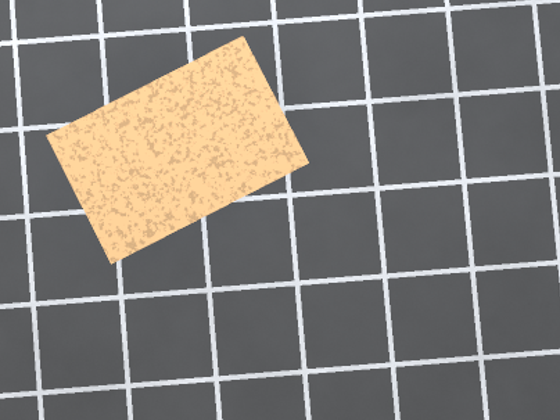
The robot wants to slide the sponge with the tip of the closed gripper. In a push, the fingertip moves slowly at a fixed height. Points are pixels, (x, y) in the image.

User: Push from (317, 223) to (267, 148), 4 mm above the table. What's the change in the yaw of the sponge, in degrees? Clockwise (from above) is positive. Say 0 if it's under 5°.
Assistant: -20
